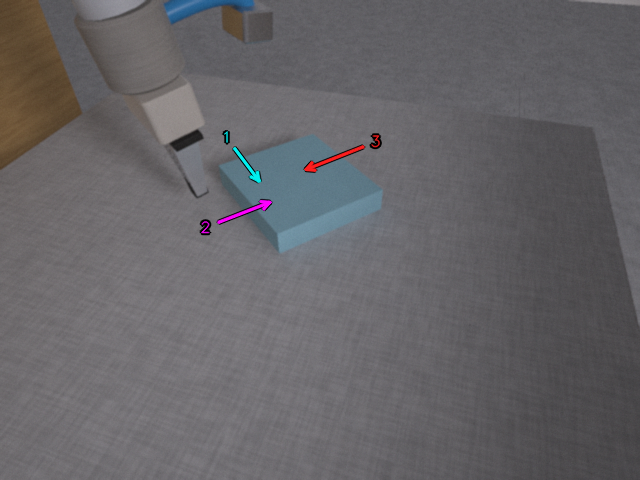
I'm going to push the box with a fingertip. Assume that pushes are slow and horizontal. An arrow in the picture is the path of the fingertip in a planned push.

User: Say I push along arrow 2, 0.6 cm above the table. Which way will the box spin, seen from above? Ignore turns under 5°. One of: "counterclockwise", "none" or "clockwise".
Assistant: none
